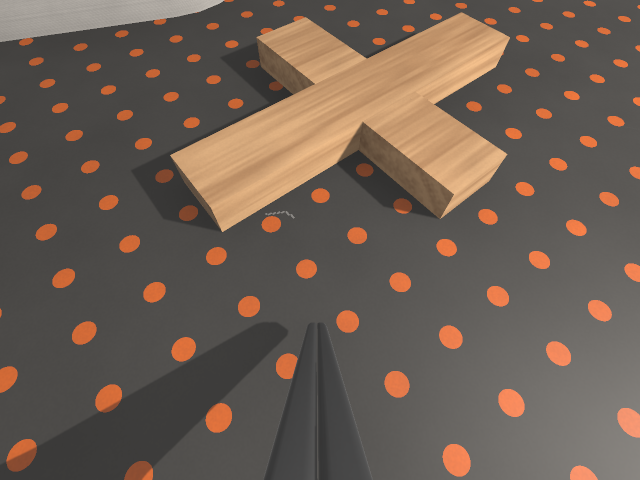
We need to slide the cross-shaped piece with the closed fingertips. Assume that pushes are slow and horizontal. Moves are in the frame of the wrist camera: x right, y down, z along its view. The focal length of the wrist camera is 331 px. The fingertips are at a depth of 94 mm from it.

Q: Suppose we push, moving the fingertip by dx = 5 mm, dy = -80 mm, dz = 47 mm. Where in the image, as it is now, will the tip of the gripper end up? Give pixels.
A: (329, 109)

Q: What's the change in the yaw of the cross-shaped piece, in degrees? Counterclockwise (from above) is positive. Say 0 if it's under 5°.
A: -14

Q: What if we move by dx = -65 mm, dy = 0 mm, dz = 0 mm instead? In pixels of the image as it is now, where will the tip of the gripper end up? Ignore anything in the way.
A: (87, 327)
